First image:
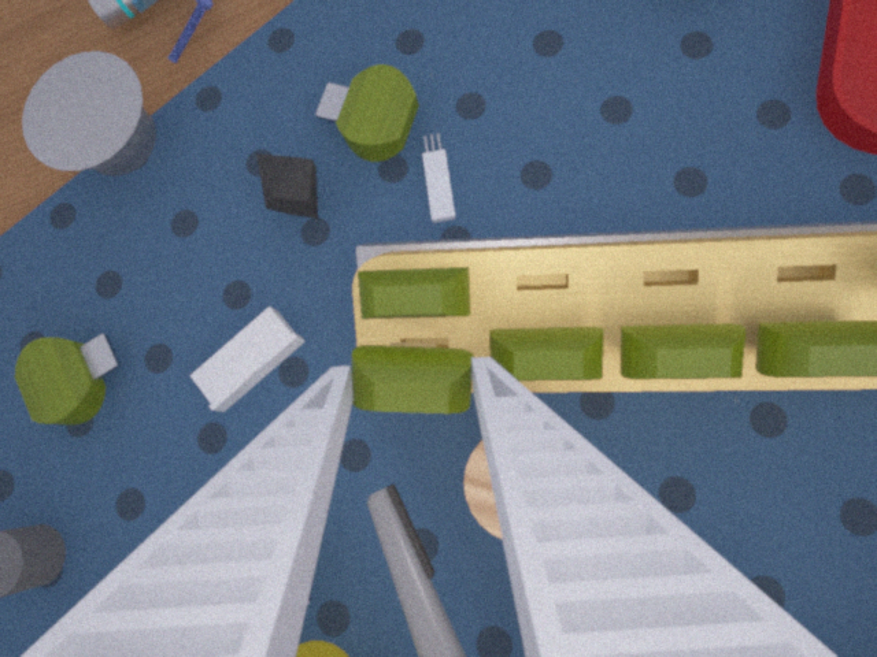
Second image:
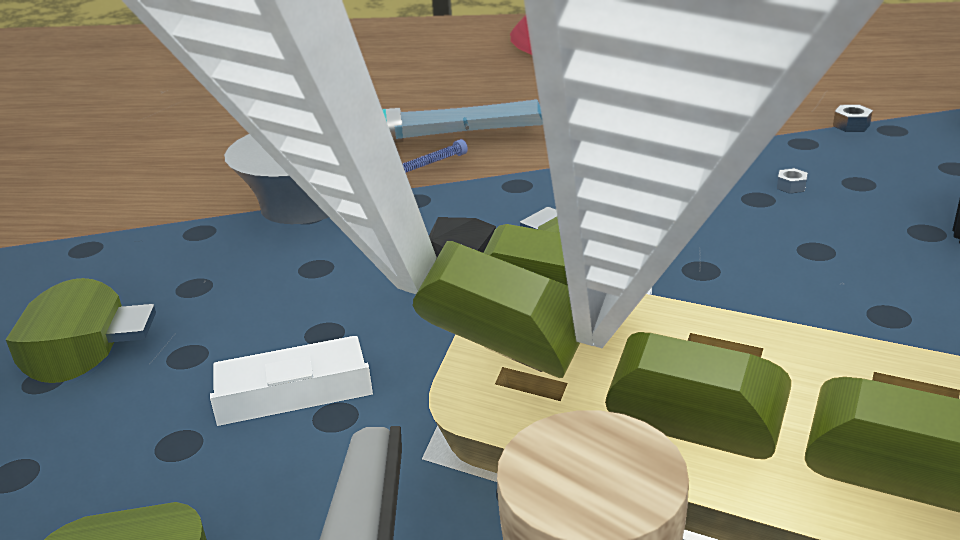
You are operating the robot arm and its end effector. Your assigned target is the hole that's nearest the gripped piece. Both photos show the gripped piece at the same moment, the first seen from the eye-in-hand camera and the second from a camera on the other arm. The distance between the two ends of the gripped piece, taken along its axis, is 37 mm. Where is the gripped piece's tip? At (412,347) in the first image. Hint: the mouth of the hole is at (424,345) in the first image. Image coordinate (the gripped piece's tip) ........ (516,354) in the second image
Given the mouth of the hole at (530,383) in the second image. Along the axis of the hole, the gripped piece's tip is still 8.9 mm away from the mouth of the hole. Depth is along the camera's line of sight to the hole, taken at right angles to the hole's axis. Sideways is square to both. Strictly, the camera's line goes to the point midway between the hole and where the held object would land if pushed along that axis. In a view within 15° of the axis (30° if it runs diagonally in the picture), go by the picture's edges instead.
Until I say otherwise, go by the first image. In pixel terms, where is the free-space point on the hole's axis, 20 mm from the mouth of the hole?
(415,361)

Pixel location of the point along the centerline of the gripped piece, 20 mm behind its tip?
(412,372)

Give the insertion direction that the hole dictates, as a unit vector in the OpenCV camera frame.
[0.12, -0.23, 0.97]

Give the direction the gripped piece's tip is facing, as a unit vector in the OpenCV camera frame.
[-0.02, -0.34, 0.94]

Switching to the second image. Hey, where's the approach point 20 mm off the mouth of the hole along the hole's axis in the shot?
(512,335)

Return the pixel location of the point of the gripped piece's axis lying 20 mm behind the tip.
(505,316)

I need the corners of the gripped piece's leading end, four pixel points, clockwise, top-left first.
(491,337), (546,361), (541,372), (486,348)

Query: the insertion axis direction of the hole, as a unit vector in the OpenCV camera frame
[0.23, 0.60, 0.77]

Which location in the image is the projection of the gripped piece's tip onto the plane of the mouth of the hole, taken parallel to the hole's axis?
(523,375)

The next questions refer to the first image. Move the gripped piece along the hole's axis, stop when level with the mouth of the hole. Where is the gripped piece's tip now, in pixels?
(417,340)

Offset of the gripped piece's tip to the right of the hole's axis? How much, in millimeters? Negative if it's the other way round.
-2.8

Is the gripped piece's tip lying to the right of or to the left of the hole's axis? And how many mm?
2.8 mm left

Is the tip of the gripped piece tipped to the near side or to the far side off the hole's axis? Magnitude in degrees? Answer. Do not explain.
1 degree to the near side

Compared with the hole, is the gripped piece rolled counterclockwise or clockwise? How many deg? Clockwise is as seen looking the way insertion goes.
6 degrees clockwise

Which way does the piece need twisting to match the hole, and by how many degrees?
Counterclockwise, 6°

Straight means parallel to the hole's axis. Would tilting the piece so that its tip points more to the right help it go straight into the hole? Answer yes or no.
yes

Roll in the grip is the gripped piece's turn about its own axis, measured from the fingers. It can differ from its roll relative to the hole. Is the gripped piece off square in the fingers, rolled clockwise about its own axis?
Yes

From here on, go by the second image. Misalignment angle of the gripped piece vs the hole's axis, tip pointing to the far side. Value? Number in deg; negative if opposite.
11

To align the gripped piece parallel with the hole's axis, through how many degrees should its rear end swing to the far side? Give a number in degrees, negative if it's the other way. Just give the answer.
11

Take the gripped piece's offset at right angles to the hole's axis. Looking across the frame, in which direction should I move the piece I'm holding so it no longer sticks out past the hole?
To the right.

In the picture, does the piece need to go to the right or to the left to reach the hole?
It needs to go to the right.
